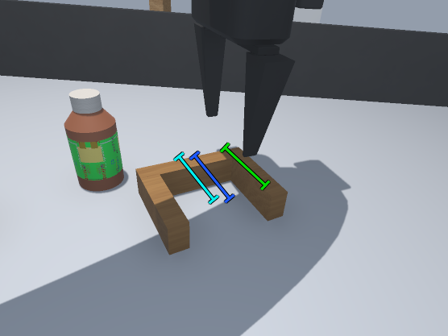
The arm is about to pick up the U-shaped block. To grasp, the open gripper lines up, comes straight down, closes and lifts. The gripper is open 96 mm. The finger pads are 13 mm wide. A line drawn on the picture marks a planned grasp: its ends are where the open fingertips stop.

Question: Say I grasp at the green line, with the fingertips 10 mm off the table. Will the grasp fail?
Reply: Yes
